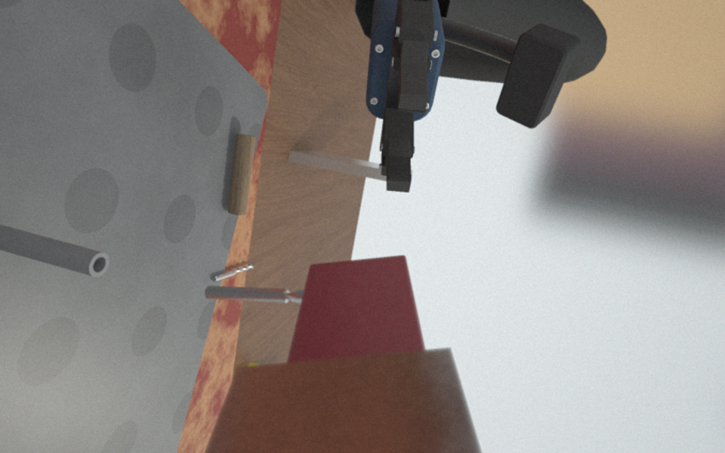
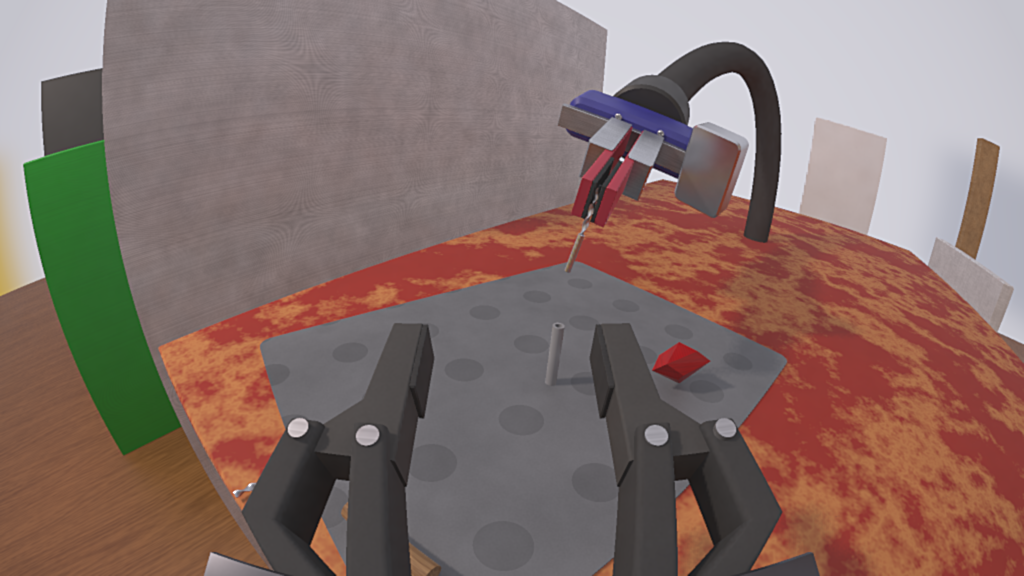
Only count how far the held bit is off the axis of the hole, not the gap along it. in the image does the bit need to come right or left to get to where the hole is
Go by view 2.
left

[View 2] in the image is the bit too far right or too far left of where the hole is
too far right

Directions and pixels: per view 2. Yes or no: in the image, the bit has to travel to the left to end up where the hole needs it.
Yes

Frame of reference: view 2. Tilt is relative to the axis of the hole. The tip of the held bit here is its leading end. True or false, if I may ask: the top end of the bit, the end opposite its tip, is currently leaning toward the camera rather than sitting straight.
True

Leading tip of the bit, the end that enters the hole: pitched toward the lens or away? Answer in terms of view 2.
Away

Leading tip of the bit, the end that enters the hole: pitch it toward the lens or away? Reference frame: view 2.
Toward the lens

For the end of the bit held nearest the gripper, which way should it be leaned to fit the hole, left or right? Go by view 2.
left

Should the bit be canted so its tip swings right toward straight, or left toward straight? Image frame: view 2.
Right

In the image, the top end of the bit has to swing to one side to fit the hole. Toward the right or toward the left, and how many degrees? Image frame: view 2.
Toward the left, 13°
